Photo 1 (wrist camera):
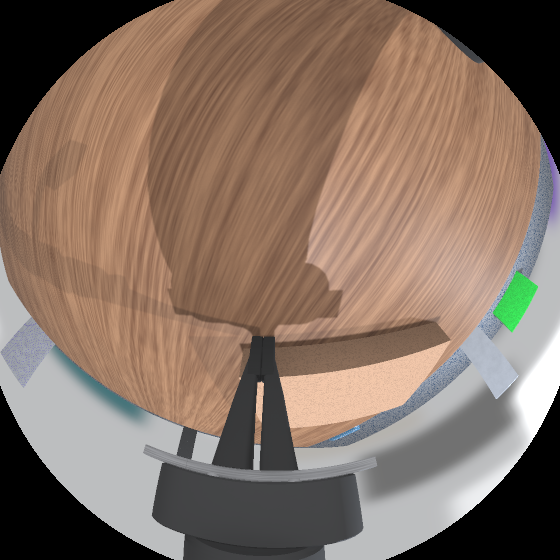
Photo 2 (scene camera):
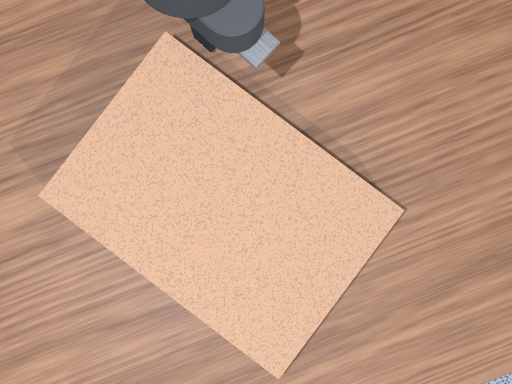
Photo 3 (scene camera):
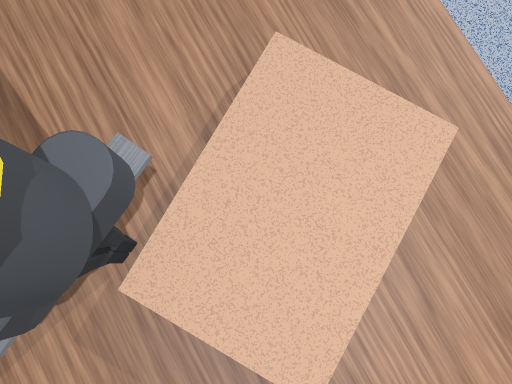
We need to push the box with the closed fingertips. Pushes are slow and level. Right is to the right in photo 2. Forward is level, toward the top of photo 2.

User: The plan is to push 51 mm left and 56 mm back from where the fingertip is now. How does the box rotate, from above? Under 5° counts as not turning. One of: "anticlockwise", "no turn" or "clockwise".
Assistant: anticlockwise
